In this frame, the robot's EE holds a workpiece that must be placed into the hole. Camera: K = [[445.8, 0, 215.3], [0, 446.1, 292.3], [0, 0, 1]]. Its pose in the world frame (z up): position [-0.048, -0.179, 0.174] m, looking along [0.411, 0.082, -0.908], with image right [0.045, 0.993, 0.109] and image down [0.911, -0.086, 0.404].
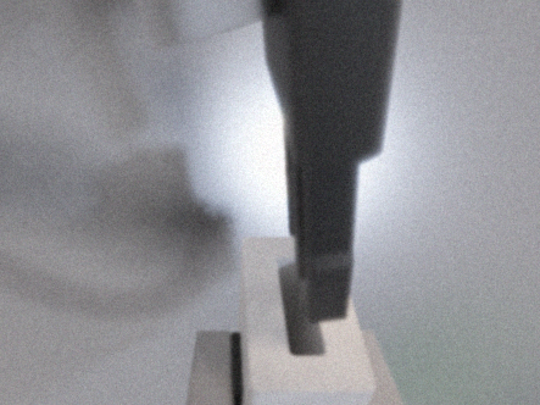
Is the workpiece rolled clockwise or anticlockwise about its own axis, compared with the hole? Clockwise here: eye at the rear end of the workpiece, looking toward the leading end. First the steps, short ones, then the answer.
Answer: Across its leading end, its midline runs from [297, 271] to [332, 266]
Matched to the hole, that would run from [297, 270] to [332, 266]
So it's rolled about 2° anticlockwise
So: anticlockwise
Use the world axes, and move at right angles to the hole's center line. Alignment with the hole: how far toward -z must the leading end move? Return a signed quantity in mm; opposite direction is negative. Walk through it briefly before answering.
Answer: Move to the right ≈ -1.6 mm, along [0.14, 0.92, 0.36]
Move further from the camera ≈ 1.7 mm, along [-0.34, 0.39, -0.86]
z: -1.6 × 0.36 + 1.7 × -0.86 = -2.0 mm
So: 2.0
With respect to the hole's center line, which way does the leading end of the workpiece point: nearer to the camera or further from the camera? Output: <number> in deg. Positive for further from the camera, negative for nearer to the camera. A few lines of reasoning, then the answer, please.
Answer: If it were straight, the workpiece would be seen about 49° from end-on
It's seen about 43° from end-on
Its rear end leans 49 - 43 = 6° nearer to the camera, so its leading end points further from the camera
So: 6
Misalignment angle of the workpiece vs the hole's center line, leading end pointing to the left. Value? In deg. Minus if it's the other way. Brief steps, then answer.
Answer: Leading end at [314, 268]
30 mm back along its center line: [314, 92]
If it were straight, that would be at [355, 81]
The difference has a component of 37.3 px to the left
At about 8.74 px/mm, that's 37.3 / 8.74 = 4.3 mm
Its rear end leans asin(4.3 / 30) = 8° that way, so its leading end points to the right
So: -8
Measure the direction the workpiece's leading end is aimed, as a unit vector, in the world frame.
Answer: [0.90, 0.17, -0.41]
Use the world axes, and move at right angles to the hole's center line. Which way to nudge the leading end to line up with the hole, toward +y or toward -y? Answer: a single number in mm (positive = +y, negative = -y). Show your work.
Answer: Move to the right ≈ -1.6 mm, along [0.14, 0.92, 0.36]
Move further from the camera ≈ 1.7 mm, along [-0.34, 0.39, -0.86]
y: -1.6 × 0.92 + 1.7 × 0.39 = -0.8 mm
So: -0.8
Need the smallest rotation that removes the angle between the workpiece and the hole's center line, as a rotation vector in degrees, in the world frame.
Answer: [-4, -3, -9]
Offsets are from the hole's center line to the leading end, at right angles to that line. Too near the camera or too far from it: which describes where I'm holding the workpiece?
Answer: Too near the camera.
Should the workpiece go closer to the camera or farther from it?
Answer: Farther
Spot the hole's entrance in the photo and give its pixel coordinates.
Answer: [298, 301]
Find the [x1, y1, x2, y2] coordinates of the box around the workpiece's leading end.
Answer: [287, 222, 347, 324]
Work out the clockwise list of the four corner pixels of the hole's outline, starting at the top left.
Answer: [275, 257], [306, 257], [327, 356], [289, 356]
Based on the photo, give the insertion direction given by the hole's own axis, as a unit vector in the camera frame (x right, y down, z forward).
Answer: [0.00, 0.70, 0.72]
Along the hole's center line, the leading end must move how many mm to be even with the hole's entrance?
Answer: 10.2 mm
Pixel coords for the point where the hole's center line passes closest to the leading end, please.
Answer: [306, 260]
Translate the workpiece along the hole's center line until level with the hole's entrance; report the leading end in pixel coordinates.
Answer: [305, 309]
